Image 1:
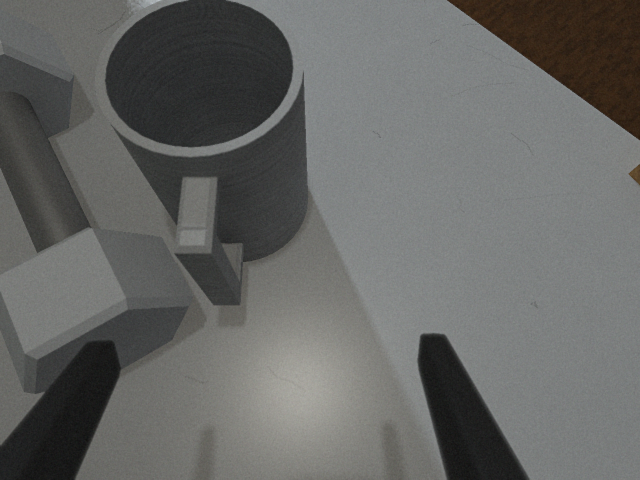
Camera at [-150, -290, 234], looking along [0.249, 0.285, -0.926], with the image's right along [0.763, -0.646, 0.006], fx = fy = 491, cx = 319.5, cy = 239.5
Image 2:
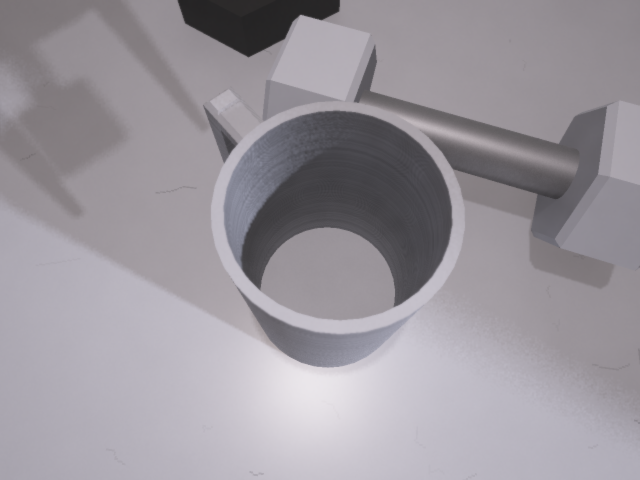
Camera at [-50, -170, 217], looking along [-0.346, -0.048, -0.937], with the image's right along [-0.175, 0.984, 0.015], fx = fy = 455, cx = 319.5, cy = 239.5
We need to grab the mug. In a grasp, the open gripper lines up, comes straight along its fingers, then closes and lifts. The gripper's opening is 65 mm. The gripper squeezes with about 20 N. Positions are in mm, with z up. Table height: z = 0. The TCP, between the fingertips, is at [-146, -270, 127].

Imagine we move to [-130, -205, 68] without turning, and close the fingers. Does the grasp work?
Yes.

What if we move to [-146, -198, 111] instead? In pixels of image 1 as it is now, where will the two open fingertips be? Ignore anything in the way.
[7, 171] and [233, 168]

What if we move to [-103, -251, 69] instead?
[255, 261] and [436, 258]
